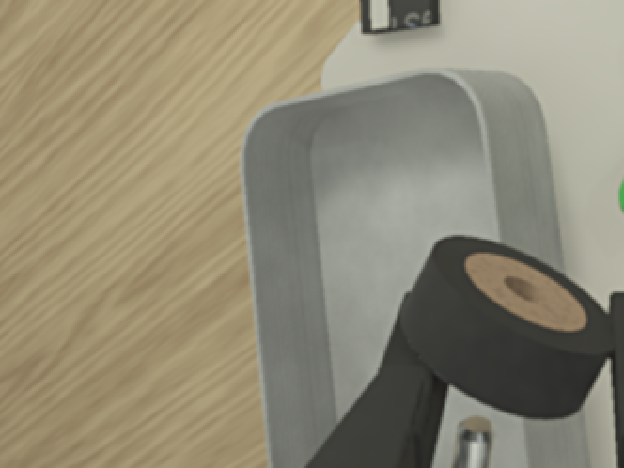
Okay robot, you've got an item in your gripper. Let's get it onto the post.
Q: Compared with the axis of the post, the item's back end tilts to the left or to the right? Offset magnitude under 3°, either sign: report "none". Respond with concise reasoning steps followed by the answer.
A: Leading end at (492, 355)
10 mm back along its center line: (518, 305)
If it were straight, that would be at (501, 303)
The difference has a component of 17.7 px to the right
At about 5.92 px/mm, that's 17.7 / 5.92 = 3.0 mm
Its back end leans asin(3.0 / 10) = 17° that way, so its leading end points to the left
Answer: right

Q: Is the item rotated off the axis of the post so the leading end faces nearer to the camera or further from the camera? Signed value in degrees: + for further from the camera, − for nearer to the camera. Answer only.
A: -6

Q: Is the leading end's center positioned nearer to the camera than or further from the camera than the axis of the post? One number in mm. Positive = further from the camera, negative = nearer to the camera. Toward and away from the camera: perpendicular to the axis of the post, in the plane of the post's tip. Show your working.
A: Leading end at (492, 355), post at (478, 424)
Gap along the axis ≈ 14.0 mm
Pushed straight on, it lands at (481, 425)
Its miss has a component of 1.1 px nearer to the camera
Scale that way ≈ 3.58 px/mm
Offset = 1.1 / 3.58 = 0.3 mm
Answer: -0.3

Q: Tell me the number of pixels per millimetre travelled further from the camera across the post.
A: 3.6

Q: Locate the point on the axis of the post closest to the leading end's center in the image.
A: (489, 353)
